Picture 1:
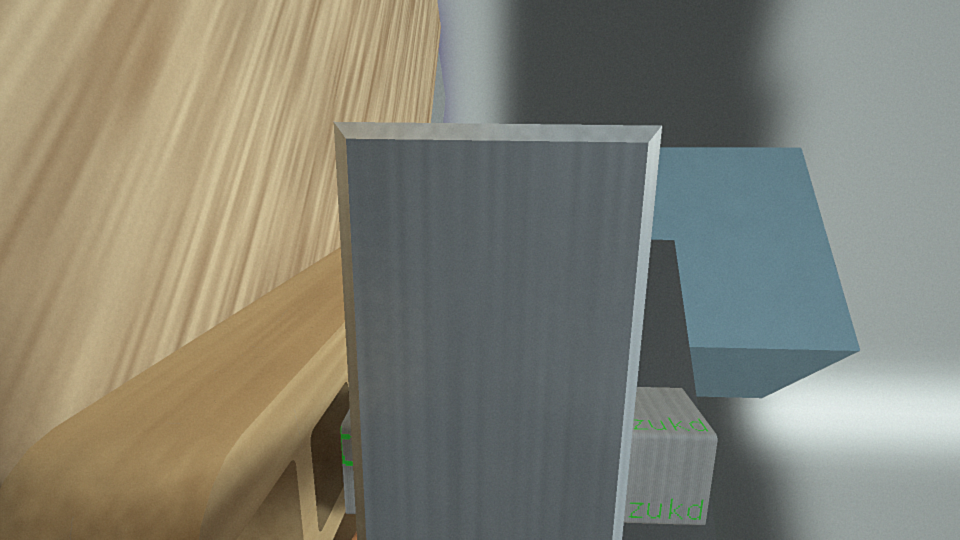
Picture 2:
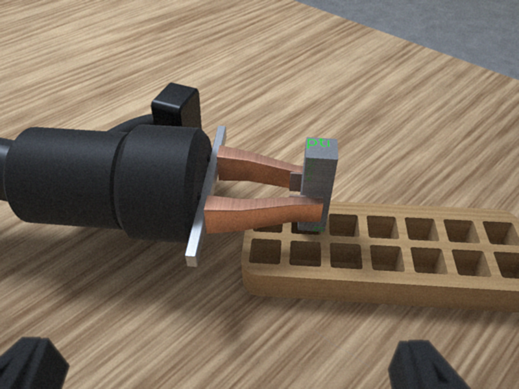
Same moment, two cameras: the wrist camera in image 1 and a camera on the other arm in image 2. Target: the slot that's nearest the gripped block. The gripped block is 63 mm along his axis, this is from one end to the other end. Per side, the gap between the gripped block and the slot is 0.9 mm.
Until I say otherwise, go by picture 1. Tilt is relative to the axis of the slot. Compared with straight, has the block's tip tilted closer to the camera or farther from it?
Closer to the camera.
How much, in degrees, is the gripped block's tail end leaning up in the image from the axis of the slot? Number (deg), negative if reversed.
+0.5
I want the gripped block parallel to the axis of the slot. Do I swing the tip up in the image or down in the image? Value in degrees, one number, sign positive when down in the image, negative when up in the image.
-0.5
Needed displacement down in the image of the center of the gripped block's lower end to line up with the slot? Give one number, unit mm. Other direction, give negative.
+1.7
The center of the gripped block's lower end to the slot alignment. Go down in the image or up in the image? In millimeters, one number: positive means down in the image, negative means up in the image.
+1.7
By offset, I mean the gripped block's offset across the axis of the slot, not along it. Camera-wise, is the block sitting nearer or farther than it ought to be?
farther
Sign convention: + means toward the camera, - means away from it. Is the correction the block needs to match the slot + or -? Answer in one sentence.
The correction is +.
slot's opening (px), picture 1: x=334, y=451
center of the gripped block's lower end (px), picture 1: x=356, y=442
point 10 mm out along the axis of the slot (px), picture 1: x=387, y=453
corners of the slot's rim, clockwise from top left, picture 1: x=347, y=378, x=353, y=465, x=319, y=536, x=309, y=433
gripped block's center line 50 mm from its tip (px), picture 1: x=620, y=450
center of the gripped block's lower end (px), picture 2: x=311, y=220
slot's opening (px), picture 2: x=305, y=223
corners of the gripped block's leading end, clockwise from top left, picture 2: x=298, y=209, x=324, y=211, x=325, y=232, x=297, y=229
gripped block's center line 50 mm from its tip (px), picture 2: x=319, y=165
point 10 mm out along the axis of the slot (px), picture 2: x=306, y=213
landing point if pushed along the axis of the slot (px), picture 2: x=311, y=223
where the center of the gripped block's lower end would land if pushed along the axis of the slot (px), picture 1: x=340, y=442
